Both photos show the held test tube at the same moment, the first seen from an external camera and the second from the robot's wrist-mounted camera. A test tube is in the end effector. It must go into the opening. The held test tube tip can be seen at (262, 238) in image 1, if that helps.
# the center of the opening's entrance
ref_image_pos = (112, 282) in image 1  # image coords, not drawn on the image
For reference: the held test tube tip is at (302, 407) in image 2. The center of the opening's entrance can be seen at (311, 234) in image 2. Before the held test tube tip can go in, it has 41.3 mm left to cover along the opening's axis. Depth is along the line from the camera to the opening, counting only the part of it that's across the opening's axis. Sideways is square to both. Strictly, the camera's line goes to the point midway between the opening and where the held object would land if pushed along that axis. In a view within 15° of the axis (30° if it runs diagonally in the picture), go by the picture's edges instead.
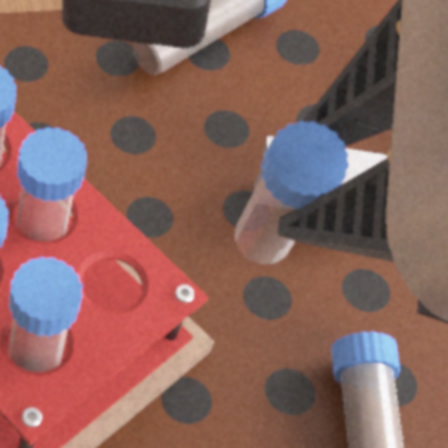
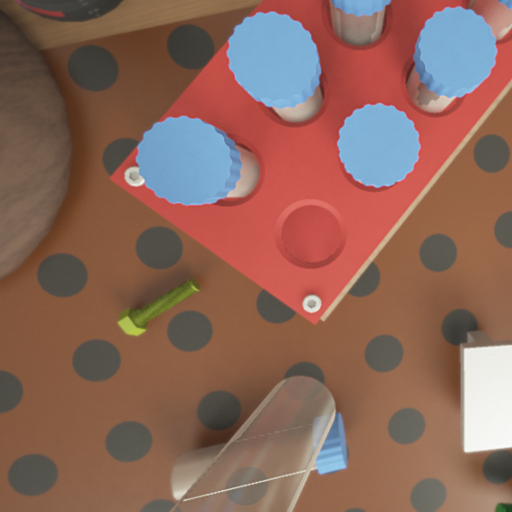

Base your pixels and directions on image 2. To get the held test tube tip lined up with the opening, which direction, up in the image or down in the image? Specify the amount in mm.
Up, 40 mm

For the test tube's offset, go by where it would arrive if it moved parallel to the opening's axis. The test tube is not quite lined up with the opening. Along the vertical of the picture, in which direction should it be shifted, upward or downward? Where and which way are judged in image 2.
Upward

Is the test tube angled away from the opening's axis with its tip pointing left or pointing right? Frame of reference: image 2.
Right

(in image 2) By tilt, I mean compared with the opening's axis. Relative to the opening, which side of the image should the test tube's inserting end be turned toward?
Left

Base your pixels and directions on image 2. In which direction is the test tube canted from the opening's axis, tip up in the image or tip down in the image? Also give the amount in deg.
0°
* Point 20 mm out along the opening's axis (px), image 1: (120, 251)
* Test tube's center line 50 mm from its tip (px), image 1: (297, 177)
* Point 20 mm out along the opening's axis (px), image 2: (304, 239)
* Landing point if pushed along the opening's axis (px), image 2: (316, 351)
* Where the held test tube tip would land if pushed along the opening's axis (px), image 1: (236, 301)
